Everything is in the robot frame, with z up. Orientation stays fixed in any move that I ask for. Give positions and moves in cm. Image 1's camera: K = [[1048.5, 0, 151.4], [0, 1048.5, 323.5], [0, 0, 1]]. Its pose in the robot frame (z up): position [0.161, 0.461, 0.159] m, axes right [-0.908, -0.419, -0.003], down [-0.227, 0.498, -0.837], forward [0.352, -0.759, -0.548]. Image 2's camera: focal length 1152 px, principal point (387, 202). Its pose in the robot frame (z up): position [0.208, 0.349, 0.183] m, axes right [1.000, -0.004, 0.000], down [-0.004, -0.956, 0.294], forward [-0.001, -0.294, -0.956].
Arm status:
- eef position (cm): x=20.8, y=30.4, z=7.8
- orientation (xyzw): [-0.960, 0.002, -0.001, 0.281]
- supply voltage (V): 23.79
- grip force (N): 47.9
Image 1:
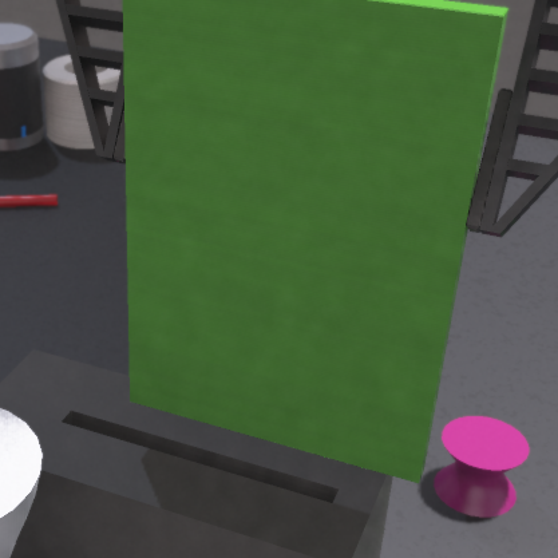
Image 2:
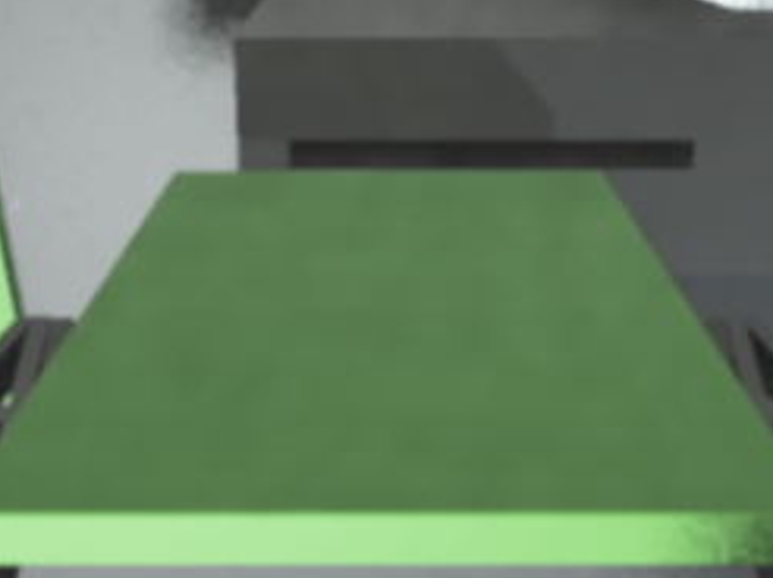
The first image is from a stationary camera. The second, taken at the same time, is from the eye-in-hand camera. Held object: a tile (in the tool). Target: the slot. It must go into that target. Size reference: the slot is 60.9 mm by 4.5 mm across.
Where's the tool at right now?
x=20.8, y=30.4, z=7.8
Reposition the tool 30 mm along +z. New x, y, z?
x=20.8, y=30.4, z=10.8
